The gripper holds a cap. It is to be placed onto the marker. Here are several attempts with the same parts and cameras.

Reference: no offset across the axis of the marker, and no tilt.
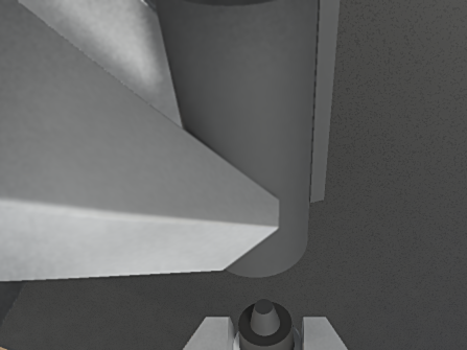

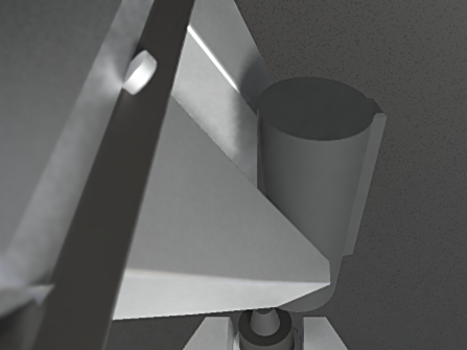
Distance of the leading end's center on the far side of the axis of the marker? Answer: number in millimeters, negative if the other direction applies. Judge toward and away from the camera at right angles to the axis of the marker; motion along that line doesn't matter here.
7
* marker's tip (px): (263, 306)
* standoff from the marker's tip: 1 mm

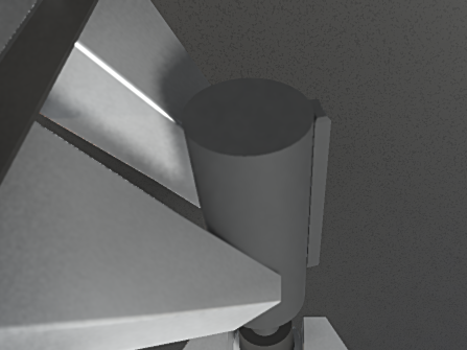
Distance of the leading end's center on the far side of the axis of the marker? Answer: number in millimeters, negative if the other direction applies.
0
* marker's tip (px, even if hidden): (263, 306)
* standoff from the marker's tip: 5 mm

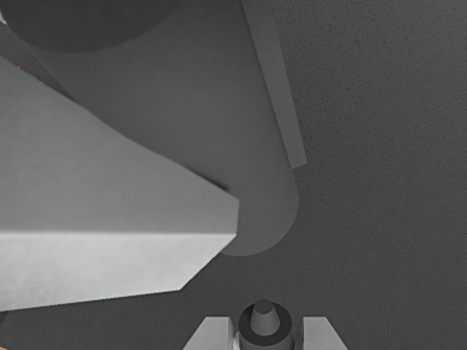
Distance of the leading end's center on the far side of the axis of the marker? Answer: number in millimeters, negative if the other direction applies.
-1
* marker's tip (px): (263, 306)
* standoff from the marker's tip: 32 mm

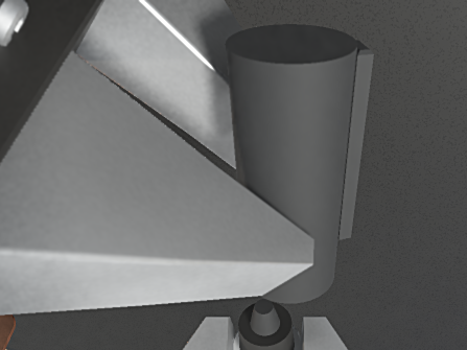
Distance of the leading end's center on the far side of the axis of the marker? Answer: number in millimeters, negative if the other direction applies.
1
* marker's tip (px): (263, 306)
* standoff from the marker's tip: 11 mm

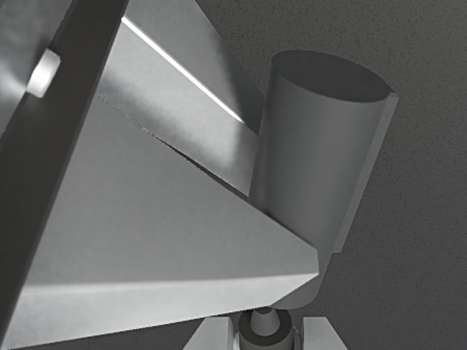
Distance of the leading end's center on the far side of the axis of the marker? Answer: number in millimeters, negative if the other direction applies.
3
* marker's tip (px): (263, 306)
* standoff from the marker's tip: 7 mm
